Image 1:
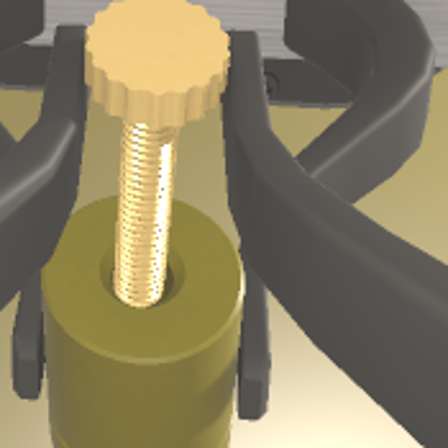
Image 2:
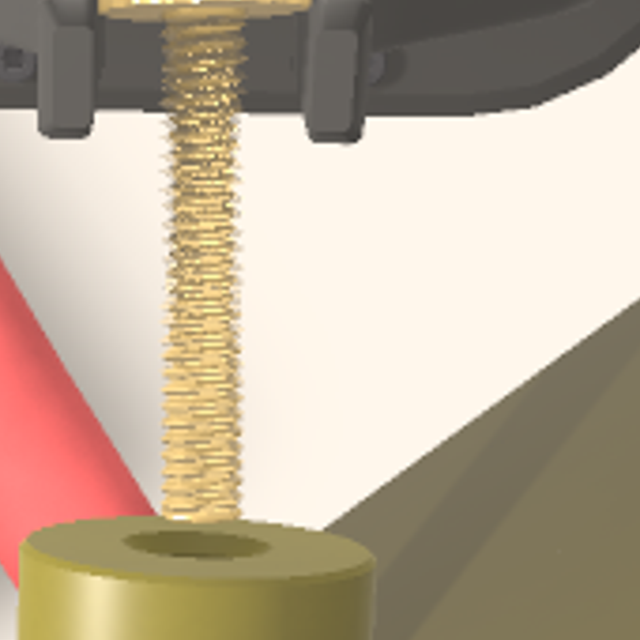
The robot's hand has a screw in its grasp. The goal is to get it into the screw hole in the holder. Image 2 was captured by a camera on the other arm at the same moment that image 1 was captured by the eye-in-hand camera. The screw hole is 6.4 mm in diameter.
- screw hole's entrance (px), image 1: (142, 270)
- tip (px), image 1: (138, 287)
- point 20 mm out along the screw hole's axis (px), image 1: (144, 133)
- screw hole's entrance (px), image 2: (196, 544)
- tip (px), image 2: (201, 516)
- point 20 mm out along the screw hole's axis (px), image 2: (211, 193)
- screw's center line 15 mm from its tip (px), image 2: (202, 260)
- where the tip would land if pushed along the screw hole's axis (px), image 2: (200, 536)
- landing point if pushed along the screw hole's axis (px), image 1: (138, 294)
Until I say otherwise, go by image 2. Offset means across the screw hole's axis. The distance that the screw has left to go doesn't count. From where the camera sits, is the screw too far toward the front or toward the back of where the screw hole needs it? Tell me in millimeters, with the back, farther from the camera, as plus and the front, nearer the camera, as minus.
+2.8 mm
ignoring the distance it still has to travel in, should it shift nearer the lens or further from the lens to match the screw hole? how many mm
nearer the lens, 2.8 mm
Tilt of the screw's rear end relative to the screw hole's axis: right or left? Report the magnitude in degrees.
2° left
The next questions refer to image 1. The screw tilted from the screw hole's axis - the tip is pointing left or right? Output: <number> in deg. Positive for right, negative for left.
-2
